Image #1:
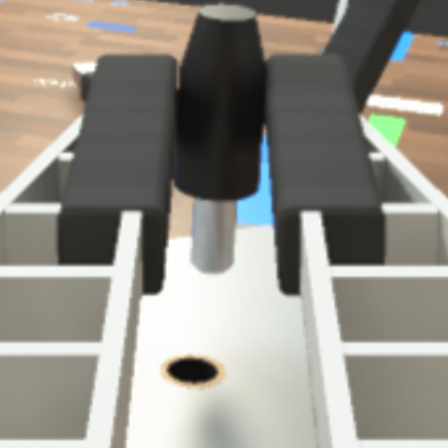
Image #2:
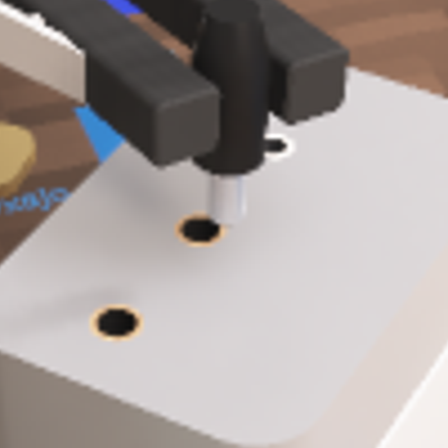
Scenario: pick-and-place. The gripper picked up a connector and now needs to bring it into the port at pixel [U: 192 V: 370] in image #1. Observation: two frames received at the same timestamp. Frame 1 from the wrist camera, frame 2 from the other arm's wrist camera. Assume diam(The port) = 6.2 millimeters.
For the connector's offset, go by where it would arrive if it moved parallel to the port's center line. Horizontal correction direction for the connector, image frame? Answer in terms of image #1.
left
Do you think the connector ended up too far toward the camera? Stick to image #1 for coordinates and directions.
No
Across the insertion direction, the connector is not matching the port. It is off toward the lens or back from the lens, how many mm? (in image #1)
Back from the lens, 9.2 mm.
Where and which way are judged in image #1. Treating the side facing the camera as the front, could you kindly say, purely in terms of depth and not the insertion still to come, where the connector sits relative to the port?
Behind it
